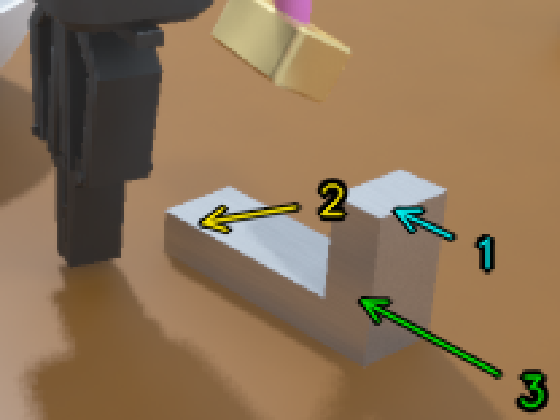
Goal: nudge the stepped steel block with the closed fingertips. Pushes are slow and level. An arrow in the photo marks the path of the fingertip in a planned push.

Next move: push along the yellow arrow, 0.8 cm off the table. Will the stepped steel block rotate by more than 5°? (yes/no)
yes
